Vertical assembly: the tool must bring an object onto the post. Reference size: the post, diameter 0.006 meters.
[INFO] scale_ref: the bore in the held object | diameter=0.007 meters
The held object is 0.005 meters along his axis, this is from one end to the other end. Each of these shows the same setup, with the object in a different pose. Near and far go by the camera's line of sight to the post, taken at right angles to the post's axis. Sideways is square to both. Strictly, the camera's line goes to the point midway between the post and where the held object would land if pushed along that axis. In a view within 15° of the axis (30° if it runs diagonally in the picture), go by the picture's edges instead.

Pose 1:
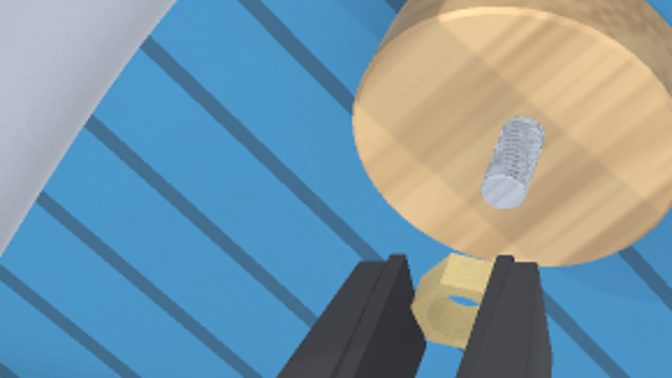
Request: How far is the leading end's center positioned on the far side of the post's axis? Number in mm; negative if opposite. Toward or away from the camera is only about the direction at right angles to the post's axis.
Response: 0.0
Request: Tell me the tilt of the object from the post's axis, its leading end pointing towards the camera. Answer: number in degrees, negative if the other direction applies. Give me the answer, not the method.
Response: 0
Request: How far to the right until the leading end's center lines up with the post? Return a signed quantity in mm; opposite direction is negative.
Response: 0.0

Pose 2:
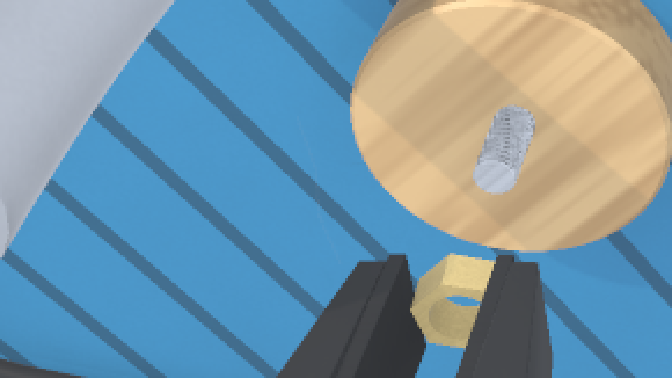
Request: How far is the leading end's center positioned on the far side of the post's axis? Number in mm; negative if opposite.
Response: -3.9
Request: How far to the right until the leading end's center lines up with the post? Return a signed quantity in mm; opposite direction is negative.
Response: -1.4

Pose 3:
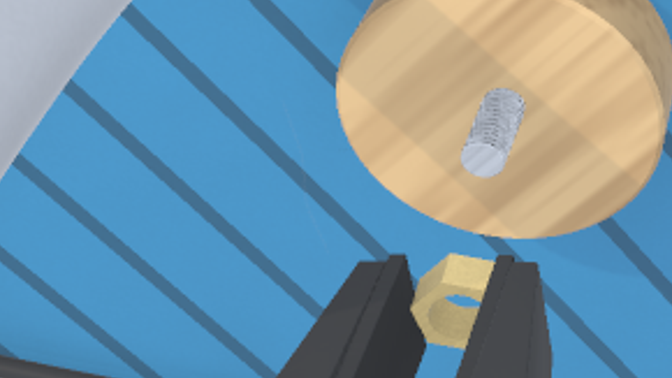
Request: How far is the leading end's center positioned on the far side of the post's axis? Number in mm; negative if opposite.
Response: 0.2
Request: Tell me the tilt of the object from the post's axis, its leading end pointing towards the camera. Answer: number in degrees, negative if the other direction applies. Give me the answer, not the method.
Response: -2
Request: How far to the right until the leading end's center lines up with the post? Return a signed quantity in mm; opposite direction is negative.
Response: -3.7

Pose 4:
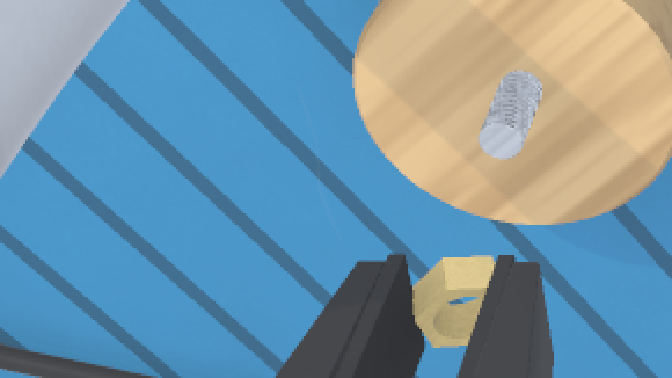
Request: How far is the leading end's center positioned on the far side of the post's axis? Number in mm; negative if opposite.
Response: 4.0
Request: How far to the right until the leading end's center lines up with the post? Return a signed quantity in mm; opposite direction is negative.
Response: -1.7

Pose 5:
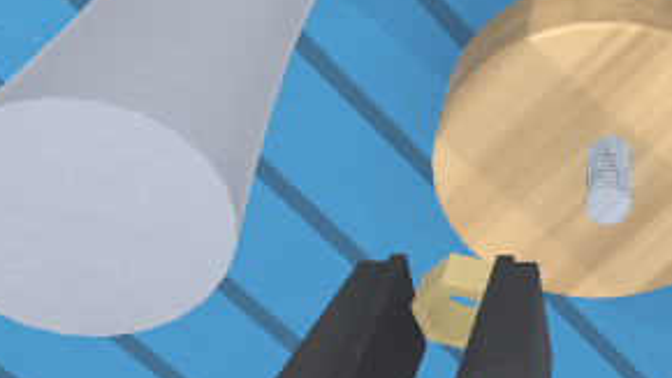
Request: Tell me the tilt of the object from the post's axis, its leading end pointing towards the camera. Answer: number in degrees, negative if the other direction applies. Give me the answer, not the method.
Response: 6
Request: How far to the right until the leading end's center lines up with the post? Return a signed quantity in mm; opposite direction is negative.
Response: 15.7

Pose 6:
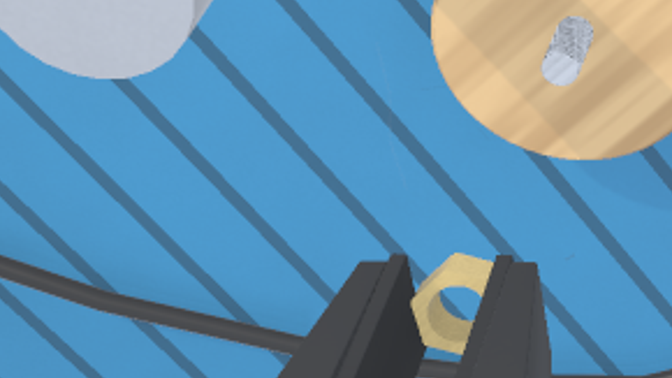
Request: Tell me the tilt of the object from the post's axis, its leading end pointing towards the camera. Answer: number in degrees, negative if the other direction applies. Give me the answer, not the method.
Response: -14
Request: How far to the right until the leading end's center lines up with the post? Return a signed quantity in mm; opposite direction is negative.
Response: 0.0

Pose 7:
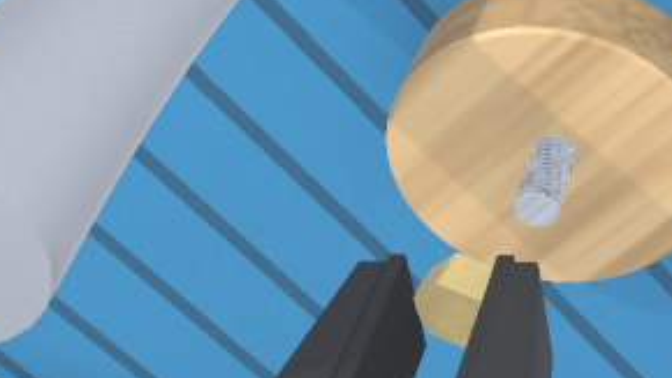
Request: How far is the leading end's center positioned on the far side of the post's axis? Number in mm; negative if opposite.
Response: -2.4
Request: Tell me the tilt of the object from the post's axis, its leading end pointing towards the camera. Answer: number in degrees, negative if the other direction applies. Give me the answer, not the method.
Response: 8
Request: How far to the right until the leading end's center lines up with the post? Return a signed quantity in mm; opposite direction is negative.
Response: 4.1

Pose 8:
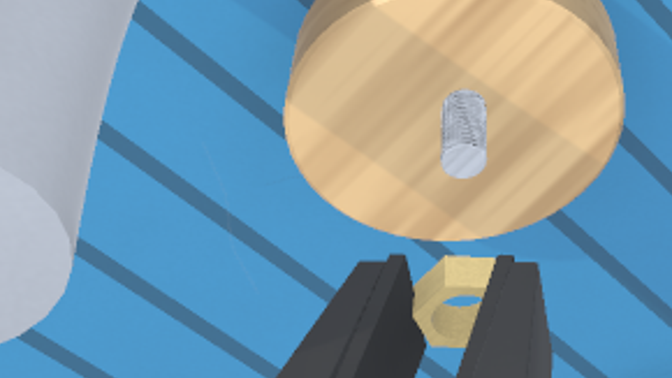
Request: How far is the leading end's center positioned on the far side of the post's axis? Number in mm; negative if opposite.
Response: 0.3
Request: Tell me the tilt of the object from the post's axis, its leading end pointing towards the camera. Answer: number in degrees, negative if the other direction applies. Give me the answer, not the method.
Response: 0
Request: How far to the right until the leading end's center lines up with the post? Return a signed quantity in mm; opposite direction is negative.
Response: 0.0
